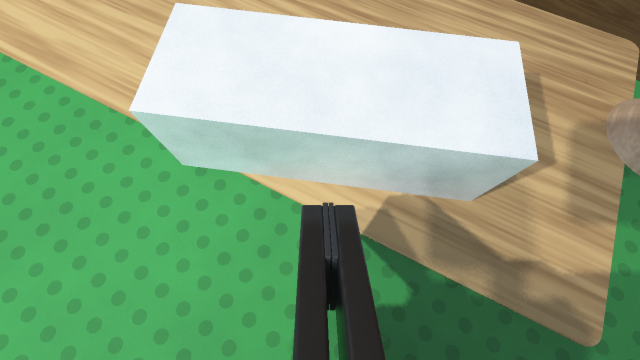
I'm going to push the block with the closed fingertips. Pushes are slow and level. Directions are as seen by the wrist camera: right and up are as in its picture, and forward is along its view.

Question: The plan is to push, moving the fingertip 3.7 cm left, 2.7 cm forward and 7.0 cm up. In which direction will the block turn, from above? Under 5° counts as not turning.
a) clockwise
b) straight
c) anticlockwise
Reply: a

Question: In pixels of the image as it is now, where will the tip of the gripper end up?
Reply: [246, 66]

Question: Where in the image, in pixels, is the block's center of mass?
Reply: [334, 109]

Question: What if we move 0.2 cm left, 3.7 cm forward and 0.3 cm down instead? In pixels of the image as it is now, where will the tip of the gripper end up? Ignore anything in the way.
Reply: [321, 221]
